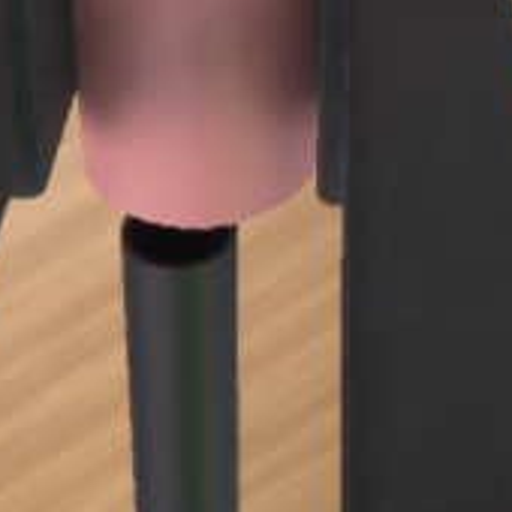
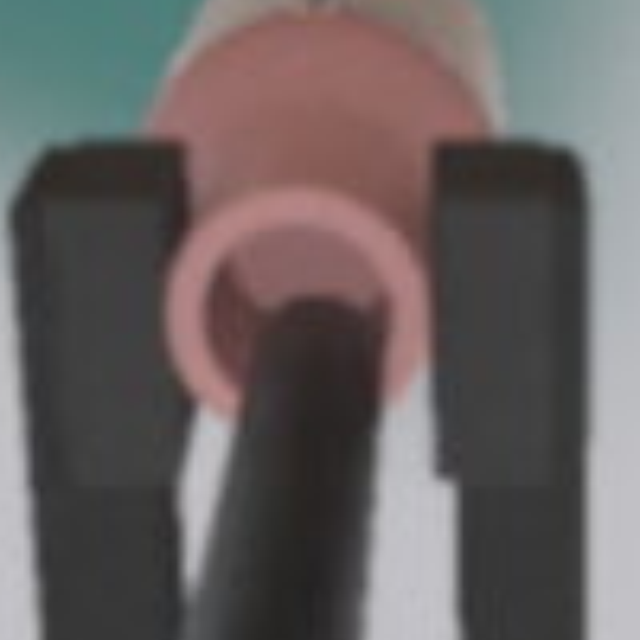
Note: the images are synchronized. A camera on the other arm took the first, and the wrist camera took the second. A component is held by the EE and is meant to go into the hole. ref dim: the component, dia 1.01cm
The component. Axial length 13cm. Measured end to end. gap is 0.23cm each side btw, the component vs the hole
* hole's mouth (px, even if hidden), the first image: (200, 153)
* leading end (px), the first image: (178, 229)
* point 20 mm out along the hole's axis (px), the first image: (204, 330)
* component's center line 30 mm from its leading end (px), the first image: (186, 476)
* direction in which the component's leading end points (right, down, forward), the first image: [0.02, -0.89, -0.45]
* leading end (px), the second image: (319, 360)
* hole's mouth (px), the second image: (297, 319)
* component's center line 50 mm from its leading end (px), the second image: (287, 563)
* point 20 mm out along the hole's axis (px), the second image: (284, 385)
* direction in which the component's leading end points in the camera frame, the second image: [-0.03, -0.42, 0.91]
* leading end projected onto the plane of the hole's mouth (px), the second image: (322, 338)
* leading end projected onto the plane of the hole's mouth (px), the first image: (176, 163)

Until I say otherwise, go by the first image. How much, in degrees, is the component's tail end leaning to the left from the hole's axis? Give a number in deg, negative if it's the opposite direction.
0

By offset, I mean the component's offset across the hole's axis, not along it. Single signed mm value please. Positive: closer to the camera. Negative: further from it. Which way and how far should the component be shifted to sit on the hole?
-1.2

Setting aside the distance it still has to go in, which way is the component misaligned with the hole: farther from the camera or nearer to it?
Nearer

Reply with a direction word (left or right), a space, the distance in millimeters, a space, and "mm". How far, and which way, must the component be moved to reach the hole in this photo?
right 2.0 mm

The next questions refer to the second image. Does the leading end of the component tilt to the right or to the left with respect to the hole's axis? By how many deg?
0°
